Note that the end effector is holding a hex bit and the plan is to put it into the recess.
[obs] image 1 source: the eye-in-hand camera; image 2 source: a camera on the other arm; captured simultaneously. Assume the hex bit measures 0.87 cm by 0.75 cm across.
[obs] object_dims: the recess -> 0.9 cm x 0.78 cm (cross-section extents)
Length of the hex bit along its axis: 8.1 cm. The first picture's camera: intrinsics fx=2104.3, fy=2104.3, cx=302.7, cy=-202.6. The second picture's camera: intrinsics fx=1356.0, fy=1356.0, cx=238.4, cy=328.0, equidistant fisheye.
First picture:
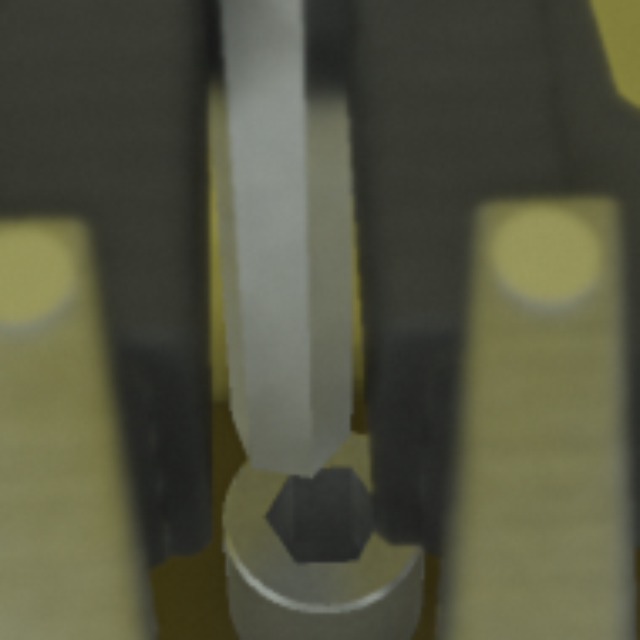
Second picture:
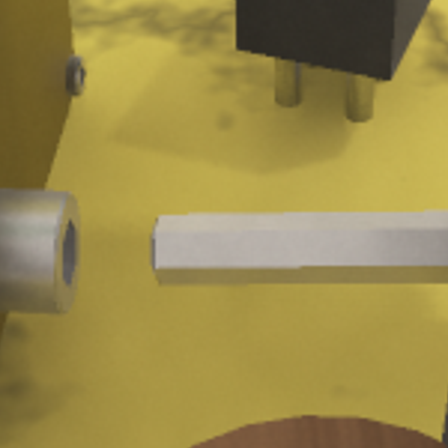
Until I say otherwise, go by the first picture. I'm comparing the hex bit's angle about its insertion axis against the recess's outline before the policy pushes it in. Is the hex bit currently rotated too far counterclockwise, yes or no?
No.

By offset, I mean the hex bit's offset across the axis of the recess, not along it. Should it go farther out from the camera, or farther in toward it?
Farther in toward the camera, 0.8 mm.

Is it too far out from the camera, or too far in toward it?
Too far out from the camera, 0.8 mm.

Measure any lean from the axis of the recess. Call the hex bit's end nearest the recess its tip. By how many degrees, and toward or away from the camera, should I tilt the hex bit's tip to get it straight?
4.6 degrees, toward the camera.

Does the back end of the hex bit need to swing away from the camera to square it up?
Yes

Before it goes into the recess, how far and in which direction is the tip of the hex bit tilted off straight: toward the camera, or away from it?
4.6° away from the camera

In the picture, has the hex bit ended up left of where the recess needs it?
Yes

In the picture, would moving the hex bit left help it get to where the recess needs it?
No

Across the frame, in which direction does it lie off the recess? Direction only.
left
